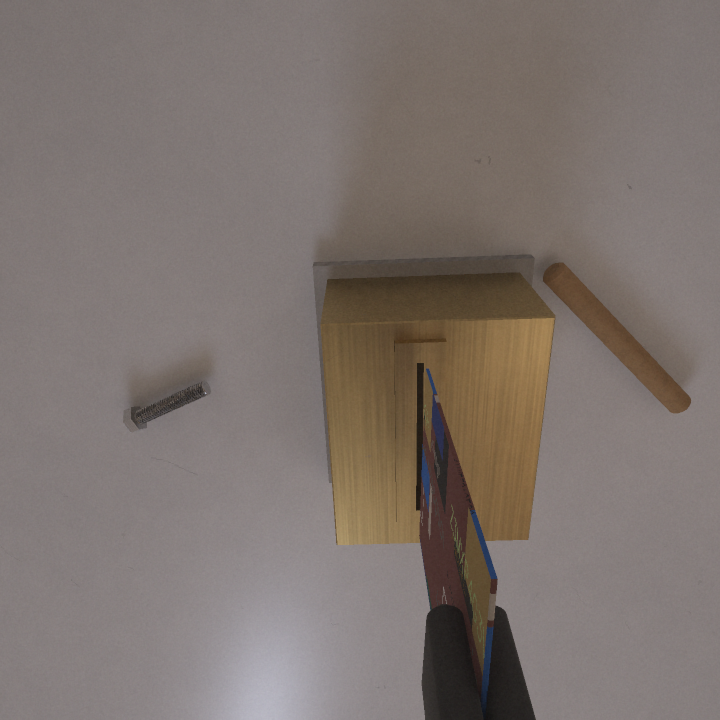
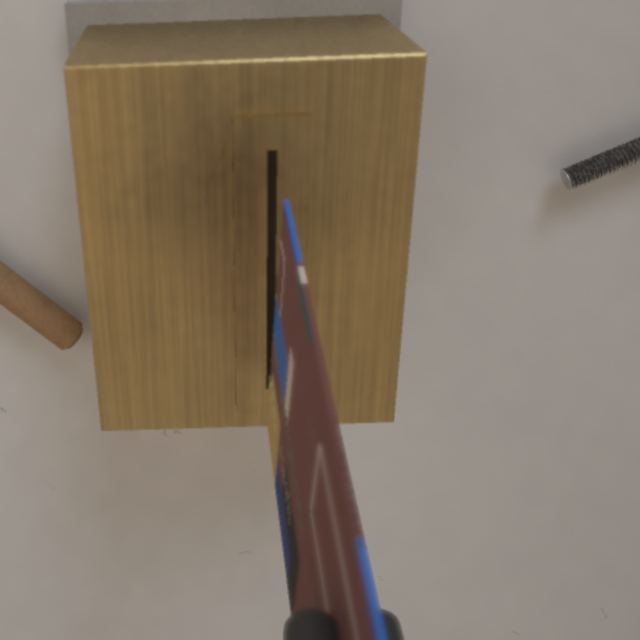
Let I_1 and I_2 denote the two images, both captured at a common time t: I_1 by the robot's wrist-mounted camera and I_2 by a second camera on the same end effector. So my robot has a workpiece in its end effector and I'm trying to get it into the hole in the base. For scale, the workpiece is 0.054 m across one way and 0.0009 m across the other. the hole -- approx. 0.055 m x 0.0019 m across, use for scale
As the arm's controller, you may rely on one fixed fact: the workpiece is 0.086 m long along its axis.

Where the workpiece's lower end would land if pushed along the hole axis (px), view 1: [419, 433]
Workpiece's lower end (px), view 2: [276, 319]
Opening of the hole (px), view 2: [271, 278]
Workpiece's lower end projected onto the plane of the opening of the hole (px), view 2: [271, 291]
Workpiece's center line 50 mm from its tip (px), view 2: [311, 540]
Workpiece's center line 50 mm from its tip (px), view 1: [447, 570]
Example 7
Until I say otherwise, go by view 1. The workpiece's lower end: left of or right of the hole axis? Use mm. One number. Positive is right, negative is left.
1
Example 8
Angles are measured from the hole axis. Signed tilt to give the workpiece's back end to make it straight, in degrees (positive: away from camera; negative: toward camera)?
+8°
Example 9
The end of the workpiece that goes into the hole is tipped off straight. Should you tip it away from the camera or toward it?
toward
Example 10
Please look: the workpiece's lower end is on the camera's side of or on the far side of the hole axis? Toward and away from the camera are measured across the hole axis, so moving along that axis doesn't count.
Camera's side
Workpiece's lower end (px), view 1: [423, 455]
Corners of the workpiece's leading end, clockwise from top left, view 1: [425, 372], [428, 372], [422, 531], [419, 531]
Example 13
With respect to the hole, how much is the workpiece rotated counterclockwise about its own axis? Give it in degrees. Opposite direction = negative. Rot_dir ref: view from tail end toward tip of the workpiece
-2
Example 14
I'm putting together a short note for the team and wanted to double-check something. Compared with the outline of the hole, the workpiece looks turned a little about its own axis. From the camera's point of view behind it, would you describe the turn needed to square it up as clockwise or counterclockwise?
Counterclockwise
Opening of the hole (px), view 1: [419, 441]
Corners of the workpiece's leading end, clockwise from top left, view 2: [282, 206], [288, 206], [271, 414], [266, 414]
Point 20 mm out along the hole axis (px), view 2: [281, 329]
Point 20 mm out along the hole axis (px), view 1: [426, 482]
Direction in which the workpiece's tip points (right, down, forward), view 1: [0.01, -0.30, 0.95]
